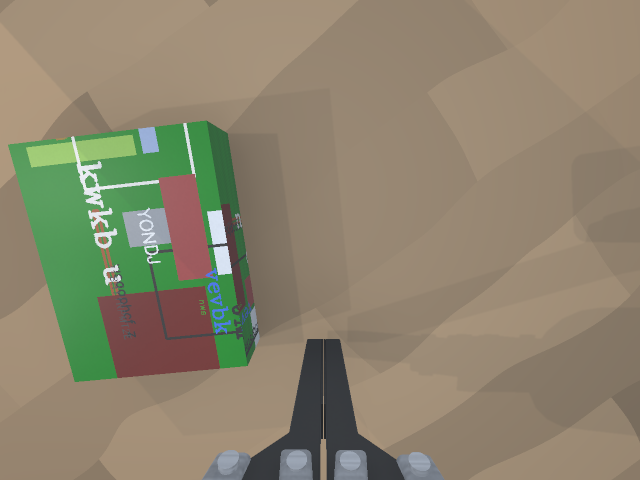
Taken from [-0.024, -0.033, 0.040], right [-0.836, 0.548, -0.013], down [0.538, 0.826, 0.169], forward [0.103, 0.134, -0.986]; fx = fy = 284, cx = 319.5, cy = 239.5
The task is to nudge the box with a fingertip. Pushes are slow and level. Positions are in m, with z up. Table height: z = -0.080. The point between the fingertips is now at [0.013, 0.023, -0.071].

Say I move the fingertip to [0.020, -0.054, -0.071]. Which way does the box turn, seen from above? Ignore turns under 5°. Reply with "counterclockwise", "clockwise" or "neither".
counterclockwise

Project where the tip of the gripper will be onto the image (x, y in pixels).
[200, 207]
